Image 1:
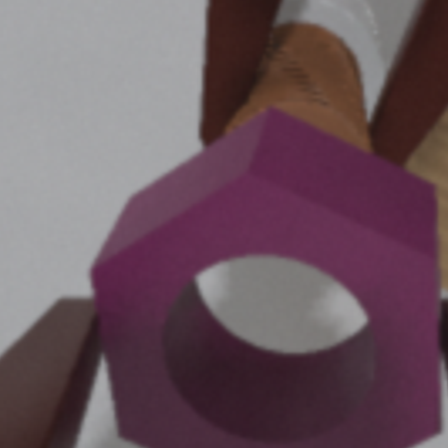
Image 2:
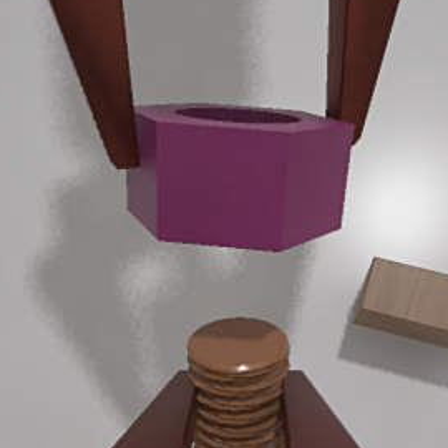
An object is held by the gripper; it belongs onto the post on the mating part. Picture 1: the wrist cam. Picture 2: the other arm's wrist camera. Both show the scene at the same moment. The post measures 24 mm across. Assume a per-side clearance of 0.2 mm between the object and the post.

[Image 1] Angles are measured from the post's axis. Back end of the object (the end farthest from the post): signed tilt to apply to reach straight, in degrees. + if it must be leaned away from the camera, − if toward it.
-3°
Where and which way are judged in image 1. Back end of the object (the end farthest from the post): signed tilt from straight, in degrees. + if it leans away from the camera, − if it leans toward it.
3°
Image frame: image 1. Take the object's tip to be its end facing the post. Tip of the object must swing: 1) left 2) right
1
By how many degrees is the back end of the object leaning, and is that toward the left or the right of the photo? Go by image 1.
6°, toward the left.
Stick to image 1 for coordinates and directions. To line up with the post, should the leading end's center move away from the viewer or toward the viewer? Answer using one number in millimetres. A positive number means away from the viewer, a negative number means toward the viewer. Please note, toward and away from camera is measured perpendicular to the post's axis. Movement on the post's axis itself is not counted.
-2.3
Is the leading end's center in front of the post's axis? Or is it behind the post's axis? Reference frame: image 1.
behind
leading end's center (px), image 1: (289, 269)
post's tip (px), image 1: (295, 178)
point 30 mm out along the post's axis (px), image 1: (292, 262)
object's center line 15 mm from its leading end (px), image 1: (274, 329)
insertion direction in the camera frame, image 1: [0.00, -0.39, 0.92]
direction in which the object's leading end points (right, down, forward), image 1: [0.11, -0.44, 0.89]
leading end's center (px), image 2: (233, 220)
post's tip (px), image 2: (237, 340)
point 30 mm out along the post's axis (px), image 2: (233, 210)
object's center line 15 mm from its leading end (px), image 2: (236, 144)
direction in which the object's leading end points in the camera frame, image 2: [-0.06, 0.90, 0.44]
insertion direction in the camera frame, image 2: [0.01, 0.86, 0.52]
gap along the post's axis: 27.2 mm
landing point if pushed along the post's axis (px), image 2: (237, 335)
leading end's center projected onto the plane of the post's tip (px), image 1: (291, 193)
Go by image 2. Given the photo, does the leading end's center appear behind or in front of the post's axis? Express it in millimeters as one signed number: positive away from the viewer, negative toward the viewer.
2.4
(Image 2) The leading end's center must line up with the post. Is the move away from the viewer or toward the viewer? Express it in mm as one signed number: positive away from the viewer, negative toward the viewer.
-2.4
